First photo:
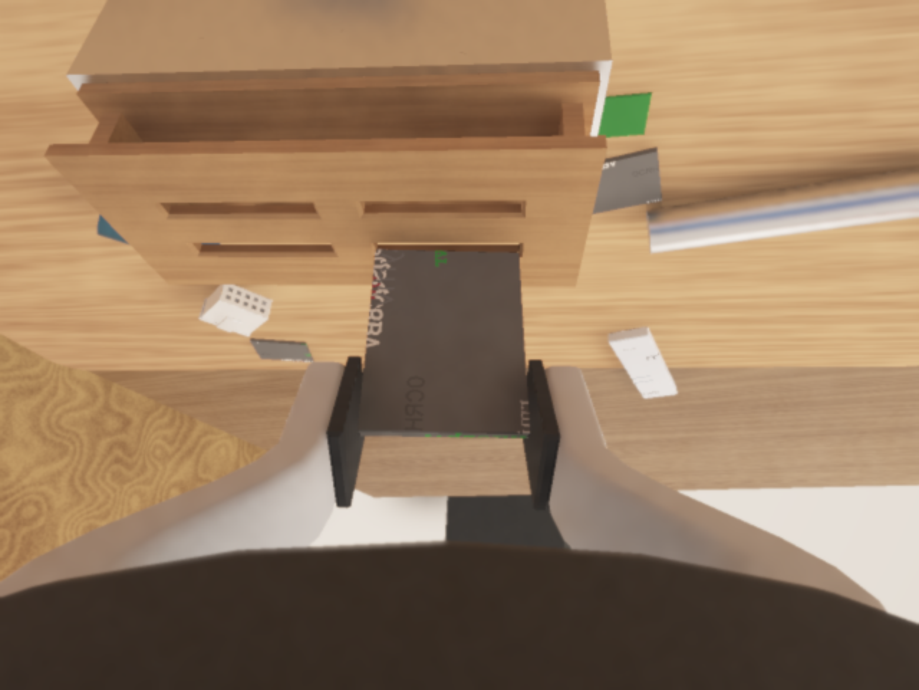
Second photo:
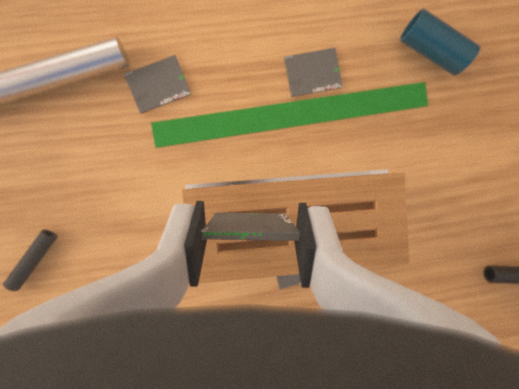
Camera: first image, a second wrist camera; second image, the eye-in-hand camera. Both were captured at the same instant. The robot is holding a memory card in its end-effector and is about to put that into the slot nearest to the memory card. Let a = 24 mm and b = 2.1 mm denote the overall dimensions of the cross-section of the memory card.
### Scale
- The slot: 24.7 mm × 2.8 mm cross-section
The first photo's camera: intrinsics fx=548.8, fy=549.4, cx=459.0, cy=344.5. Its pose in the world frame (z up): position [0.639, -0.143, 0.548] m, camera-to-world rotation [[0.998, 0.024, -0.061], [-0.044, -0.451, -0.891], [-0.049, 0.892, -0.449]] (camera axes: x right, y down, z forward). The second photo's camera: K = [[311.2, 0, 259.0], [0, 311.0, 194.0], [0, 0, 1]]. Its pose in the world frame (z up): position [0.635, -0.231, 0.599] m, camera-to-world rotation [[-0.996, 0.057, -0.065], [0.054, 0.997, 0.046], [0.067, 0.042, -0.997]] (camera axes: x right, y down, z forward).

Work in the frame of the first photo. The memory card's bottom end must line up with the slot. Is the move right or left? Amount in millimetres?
0 mm

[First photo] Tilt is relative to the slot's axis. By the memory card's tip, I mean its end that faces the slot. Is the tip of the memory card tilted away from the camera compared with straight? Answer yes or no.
yes

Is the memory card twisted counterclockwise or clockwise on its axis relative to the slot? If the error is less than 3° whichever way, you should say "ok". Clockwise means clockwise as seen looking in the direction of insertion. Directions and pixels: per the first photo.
clockwise

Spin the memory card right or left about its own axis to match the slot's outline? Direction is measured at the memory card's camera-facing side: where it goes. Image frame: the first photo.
left

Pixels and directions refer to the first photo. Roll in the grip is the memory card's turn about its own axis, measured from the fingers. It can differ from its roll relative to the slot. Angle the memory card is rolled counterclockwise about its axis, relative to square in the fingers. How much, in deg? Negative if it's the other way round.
0

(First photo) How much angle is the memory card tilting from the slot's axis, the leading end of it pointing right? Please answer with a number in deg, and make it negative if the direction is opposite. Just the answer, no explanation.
-2

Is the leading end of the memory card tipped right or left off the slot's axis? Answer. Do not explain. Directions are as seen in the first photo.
left
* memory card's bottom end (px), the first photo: (447, 254)
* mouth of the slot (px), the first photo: (446, 250)
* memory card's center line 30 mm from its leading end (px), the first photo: (444, 421)
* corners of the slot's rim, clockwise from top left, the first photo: (372, 245), (519, 245), (519, 255), (376, 255)
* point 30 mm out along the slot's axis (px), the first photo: (433, 419)
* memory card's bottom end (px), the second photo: (251, 215)
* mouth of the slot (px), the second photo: (251, 215)
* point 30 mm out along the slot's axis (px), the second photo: (257, 229)
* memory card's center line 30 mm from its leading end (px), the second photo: (250, 234)
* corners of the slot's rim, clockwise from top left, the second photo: (215, 214), (286, 209), (287, 216), (216, 222)
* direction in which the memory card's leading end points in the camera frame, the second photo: [-0.02, -0.08, 1.00]
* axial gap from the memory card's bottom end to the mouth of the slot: 1 mm
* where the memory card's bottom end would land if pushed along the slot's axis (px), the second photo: (251, 215)
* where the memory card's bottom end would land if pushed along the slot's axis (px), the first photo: (447, 250)

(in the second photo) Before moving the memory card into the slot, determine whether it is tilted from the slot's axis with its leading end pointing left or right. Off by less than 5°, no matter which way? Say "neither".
neither

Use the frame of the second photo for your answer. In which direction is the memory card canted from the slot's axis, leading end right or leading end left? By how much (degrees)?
right, 3°
